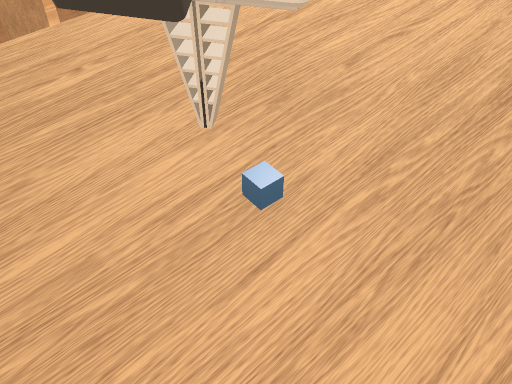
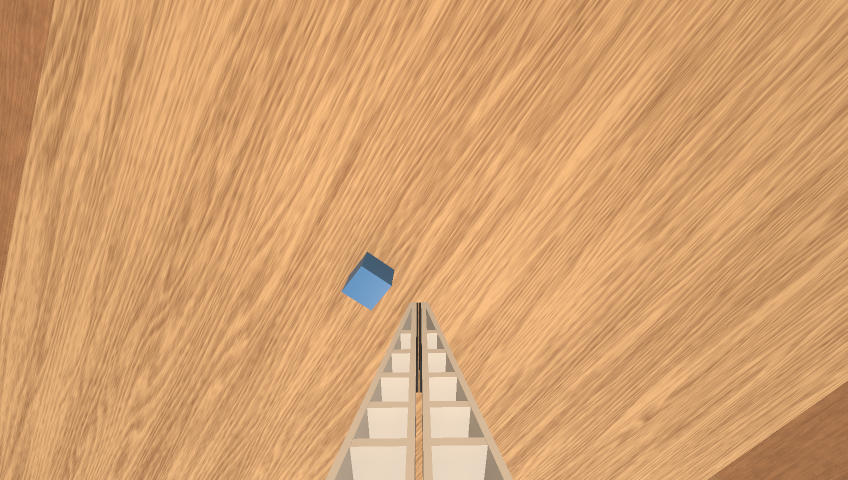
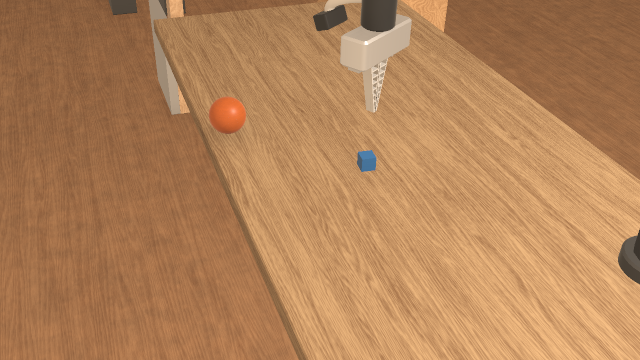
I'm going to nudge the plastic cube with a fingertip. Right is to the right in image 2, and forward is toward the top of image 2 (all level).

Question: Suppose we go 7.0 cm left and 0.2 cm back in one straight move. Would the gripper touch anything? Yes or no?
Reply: No
